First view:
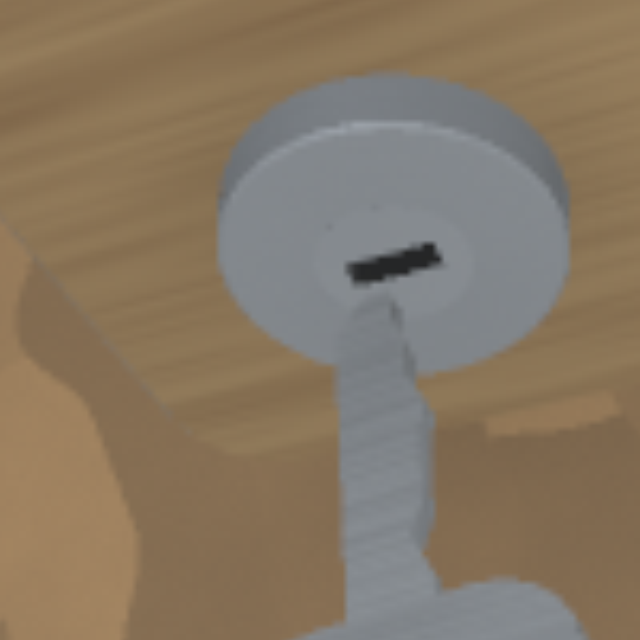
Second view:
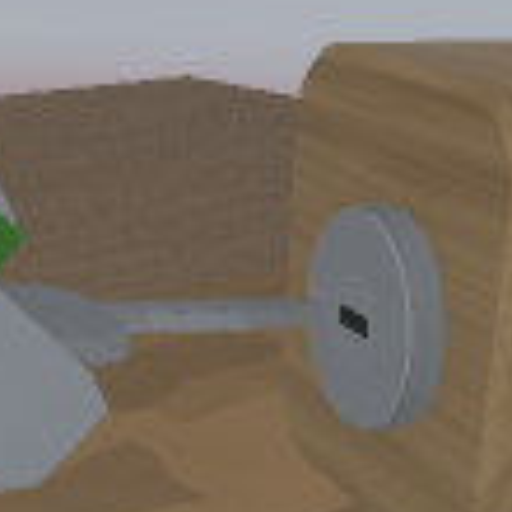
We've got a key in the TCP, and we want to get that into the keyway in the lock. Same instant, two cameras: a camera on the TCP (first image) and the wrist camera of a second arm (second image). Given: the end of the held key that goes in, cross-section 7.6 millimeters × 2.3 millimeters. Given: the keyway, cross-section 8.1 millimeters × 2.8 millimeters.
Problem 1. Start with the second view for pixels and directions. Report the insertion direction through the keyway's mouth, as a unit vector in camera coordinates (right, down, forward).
[0.91, -0.16, 0.39]

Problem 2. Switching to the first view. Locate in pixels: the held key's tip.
(381, 304)

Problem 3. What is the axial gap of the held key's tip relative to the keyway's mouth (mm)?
5.6

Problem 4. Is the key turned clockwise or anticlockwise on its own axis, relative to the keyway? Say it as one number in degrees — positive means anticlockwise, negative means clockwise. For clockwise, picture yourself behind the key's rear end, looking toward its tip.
2

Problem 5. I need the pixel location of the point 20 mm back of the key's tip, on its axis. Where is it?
(392, 491)

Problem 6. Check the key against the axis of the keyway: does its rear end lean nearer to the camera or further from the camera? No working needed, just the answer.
Nearer

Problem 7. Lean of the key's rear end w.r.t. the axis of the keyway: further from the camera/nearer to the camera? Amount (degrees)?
6° nearer

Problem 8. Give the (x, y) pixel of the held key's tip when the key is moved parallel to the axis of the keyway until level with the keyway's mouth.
(382, 252)

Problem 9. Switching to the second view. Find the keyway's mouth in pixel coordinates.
(353, 321)

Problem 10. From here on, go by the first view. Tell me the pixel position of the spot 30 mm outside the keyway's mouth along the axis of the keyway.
(388, 567)

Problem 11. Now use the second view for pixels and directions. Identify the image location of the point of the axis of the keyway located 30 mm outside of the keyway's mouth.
(148, 340)

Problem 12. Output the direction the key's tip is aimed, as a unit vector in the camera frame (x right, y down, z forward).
[0.85, -0.14, 0.50]

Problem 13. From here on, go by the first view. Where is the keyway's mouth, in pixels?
(394, 264)

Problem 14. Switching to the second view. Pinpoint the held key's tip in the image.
(316, 311)

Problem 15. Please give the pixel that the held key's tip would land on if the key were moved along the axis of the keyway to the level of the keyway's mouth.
(353, 308)

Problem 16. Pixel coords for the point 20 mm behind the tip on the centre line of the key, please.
(186, 316)

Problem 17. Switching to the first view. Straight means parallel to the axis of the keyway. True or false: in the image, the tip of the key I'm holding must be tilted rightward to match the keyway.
True

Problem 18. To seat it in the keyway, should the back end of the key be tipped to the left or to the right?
left

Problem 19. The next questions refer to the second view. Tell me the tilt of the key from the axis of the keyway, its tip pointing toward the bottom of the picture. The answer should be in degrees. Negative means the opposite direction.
2
